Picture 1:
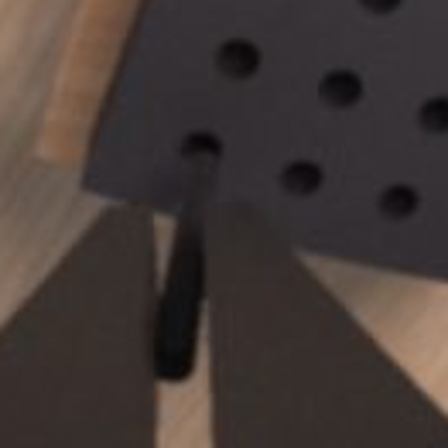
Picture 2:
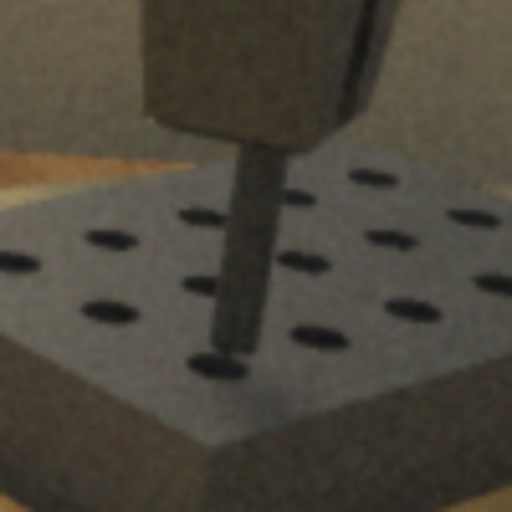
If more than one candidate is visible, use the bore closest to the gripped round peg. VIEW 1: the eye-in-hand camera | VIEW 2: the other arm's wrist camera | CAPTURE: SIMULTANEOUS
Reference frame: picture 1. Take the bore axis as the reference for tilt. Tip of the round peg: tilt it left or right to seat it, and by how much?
Left by 5°
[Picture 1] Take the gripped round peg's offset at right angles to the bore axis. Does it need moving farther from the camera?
No.
